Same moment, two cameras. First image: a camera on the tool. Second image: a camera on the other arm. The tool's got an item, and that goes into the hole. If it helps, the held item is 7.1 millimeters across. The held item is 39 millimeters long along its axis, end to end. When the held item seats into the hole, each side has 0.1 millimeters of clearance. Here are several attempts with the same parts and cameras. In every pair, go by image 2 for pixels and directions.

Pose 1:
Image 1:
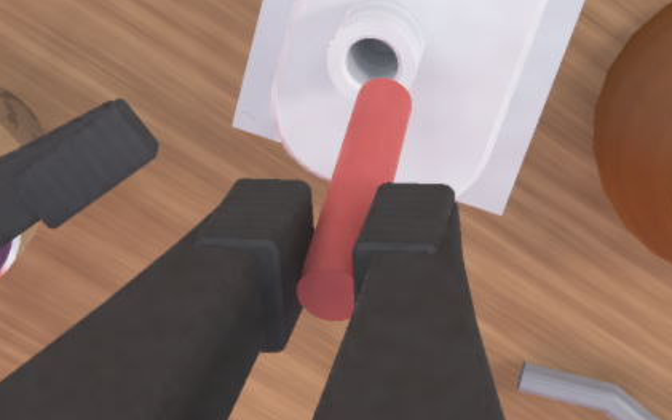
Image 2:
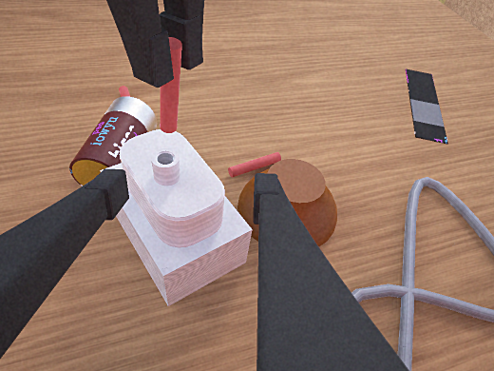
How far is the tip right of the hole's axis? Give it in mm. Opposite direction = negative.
2.5

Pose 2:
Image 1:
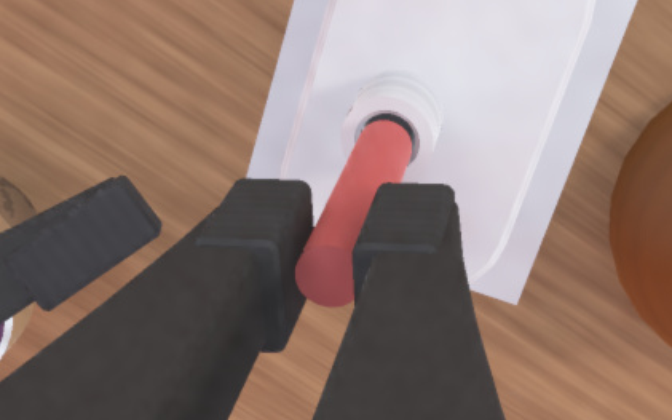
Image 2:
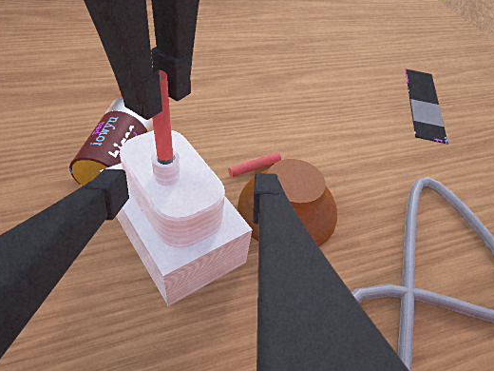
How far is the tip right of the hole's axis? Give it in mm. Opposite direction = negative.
0.0

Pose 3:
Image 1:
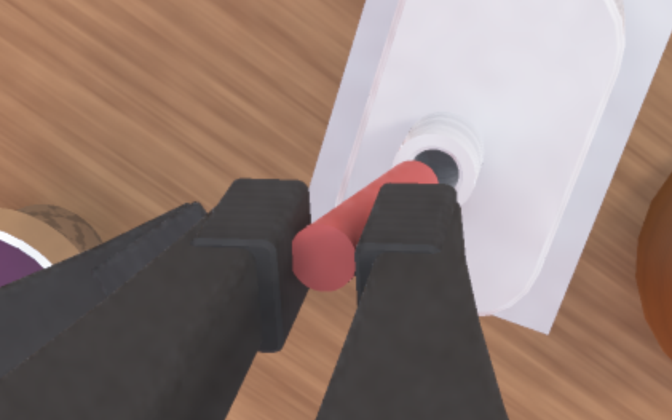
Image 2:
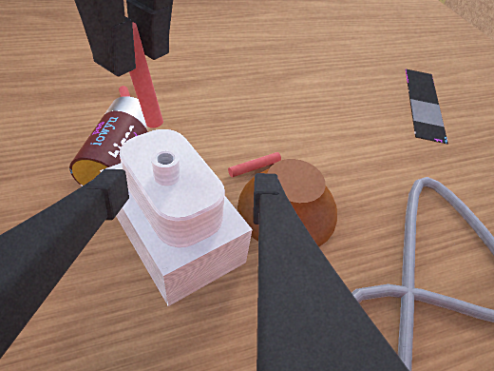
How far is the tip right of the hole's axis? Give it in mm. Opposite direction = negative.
-2.8

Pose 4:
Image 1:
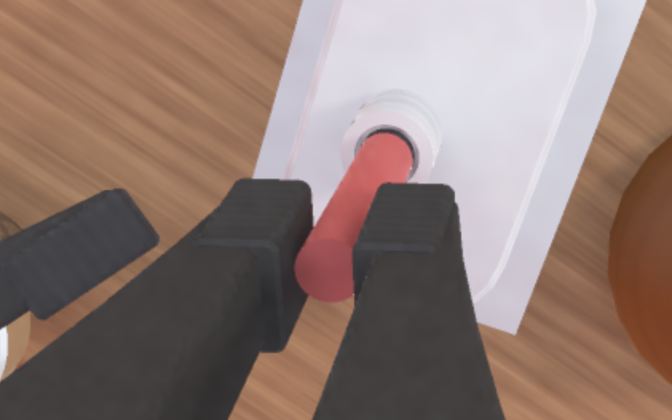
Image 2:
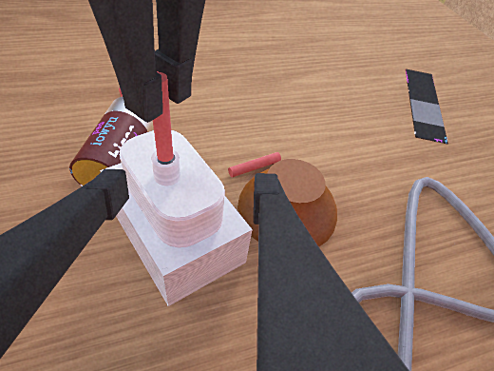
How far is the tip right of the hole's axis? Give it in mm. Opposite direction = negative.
0.0
